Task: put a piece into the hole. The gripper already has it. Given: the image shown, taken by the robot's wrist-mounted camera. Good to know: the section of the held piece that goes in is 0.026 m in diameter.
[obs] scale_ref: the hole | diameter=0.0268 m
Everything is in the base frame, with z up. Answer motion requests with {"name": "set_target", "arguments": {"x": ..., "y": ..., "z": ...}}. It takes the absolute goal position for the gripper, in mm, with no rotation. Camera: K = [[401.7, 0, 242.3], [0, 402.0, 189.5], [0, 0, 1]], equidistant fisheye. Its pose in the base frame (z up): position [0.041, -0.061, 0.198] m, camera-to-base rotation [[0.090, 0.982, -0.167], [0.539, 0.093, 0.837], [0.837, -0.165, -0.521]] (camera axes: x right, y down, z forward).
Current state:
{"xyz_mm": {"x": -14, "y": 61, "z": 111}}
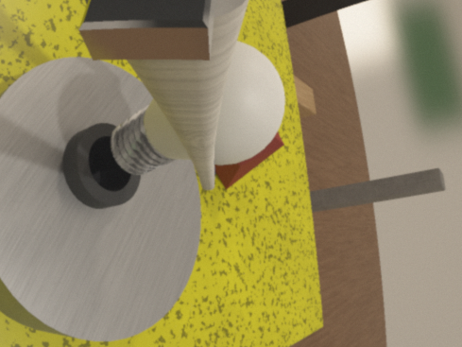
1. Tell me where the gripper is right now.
{"x": -14, "y": 61, "z": 111}
